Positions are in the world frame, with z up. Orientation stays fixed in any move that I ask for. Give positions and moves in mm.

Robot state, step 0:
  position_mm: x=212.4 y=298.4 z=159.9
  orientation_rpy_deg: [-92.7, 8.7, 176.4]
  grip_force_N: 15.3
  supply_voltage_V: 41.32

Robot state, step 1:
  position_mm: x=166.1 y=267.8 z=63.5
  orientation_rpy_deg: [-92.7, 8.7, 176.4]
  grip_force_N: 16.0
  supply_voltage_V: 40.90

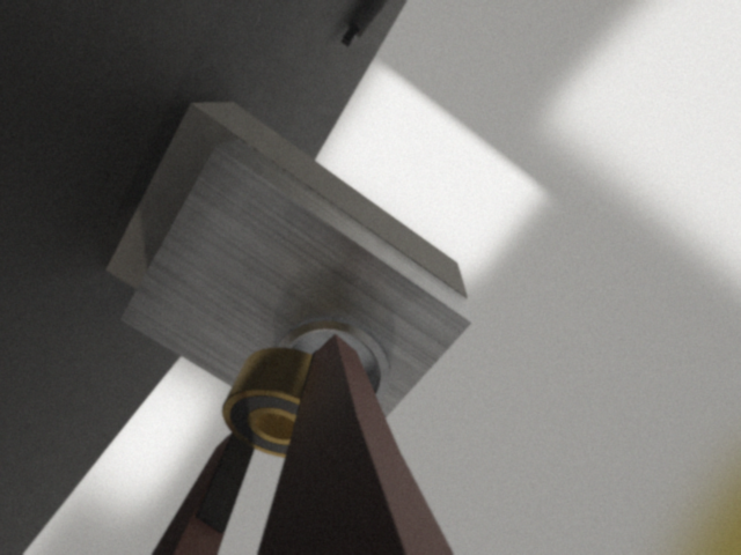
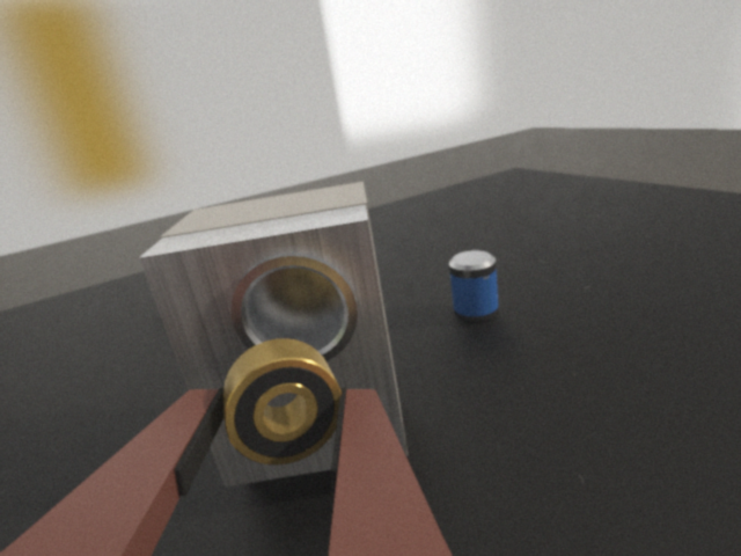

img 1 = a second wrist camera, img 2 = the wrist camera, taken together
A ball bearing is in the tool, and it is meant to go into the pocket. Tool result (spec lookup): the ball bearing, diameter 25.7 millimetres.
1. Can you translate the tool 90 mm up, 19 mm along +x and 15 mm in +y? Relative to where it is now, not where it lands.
x=19.0 y=15.0 z=90.0
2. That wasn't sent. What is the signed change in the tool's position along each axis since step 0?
x=-46.3 y=-30.6 z=-96.4
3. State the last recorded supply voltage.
40.90 V
